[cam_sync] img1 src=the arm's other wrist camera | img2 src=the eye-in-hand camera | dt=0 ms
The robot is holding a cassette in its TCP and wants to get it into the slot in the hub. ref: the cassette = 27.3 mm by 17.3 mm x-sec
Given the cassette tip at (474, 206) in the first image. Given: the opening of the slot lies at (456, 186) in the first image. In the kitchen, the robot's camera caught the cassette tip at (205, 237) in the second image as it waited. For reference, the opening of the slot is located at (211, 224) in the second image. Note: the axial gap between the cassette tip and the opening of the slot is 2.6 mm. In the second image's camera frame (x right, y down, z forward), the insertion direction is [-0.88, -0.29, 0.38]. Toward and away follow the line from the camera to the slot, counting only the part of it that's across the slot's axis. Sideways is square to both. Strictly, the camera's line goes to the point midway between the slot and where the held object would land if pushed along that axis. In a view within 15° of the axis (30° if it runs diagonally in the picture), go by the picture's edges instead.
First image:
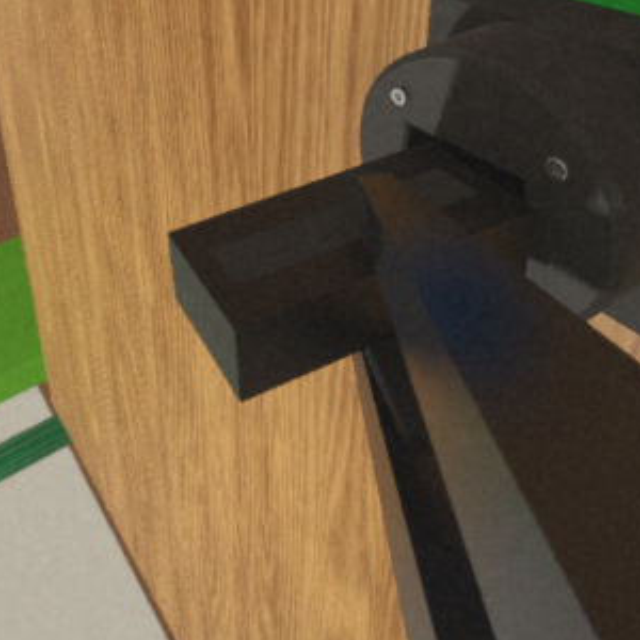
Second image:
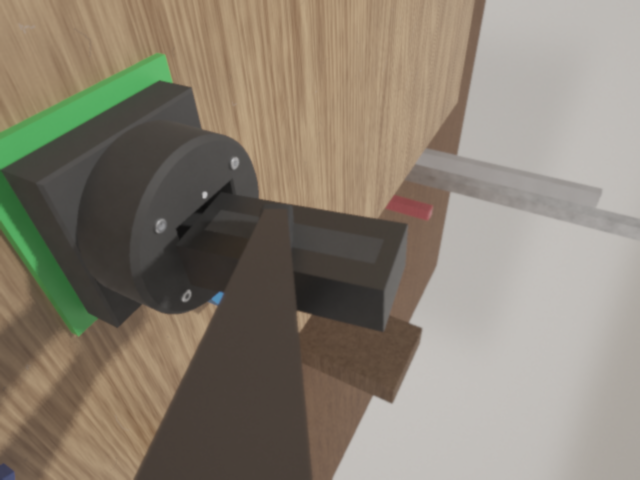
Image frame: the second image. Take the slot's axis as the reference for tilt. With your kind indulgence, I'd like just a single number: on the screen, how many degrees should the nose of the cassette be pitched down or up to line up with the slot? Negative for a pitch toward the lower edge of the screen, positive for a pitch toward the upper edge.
+8°
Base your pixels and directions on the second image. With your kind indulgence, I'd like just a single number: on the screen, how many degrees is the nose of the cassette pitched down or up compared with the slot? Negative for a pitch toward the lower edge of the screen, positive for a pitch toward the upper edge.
-8°
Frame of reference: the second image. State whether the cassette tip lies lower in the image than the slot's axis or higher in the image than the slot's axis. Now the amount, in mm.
lower, 5 mm
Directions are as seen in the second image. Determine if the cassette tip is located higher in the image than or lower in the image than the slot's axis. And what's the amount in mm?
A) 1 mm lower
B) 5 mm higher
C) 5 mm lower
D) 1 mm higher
C
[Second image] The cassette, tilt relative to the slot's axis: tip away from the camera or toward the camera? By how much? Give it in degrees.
toward, 3°
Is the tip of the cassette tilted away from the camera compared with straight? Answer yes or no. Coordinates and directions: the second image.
no
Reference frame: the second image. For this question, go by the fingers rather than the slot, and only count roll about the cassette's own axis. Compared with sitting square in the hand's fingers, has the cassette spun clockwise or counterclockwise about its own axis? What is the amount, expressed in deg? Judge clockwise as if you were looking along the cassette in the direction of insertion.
clockwise, 1°
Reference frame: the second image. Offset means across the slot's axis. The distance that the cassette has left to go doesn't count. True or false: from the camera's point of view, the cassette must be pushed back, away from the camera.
True
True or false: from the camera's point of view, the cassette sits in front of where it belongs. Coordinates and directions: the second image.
True
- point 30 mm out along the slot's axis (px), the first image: (353, 237)
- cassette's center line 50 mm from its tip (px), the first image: (264, 287)
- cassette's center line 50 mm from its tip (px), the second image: (351, 267)
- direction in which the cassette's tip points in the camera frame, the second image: [-0.93, -0.18, 0.31]
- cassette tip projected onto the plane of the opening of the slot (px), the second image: (199, 235)
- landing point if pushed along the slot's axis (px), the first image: (482, 202)
